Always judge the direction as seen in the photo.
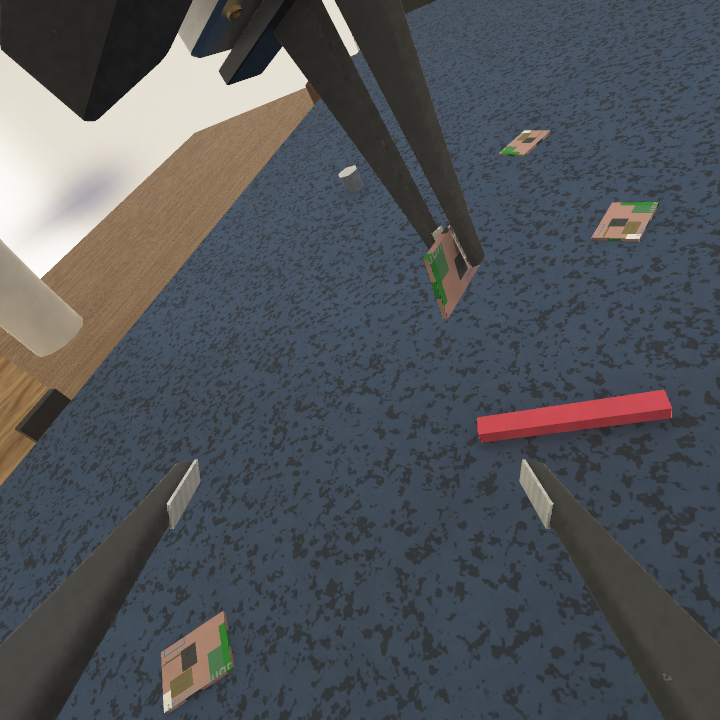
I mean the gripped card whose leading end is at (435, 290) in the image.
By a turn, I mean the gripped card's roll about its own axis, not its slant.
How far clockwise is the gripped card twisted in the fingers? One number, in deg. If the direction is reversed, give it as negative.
+19
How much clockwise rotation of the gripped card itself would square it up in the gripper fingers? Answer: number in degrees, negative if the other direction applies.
-19
